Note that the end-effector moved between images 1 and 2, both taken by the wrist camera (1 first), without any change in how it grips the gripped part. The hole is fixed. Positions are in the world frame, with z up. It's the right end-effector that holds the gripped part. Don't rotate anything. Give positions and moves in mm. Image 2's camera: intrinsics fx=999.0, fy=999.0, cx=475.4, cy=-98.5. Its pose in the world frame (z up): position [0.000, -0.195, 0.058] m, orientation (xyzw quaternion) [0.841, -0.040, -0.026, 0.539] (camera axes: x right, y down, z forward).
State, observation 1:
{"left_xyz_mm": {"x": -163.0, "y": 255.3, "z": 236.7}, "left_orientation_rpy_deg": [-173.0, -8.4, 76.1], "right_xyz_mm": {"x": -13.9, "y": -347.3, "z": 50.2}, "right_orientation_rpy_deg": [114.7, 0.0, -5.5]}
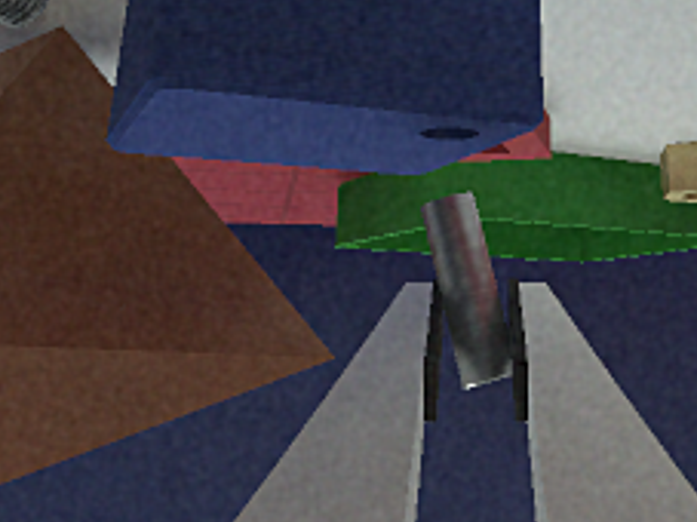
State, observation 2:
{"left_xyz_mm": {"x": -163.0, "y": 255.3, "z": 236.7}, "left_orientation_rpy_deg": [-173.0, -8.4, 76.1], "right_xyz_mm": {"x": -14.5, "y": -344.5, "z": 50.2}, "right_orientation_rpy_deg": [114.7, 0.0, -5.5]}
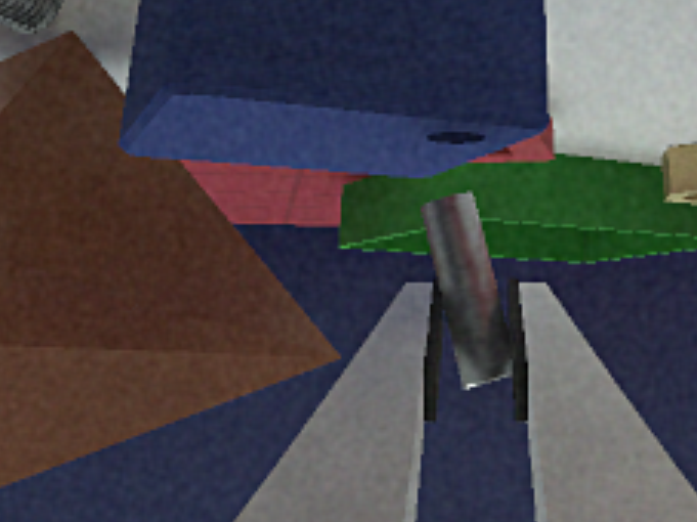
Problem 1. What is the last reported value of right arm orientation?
[114.7, 0.0, -5.5]

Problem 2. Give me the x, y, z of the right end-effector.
{"x": -14.5, "y": -344.5, "z": 50.2}

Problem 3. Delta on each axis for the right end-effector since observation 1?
{"x": -0.6, "y": 2.8, "z": 0.0}
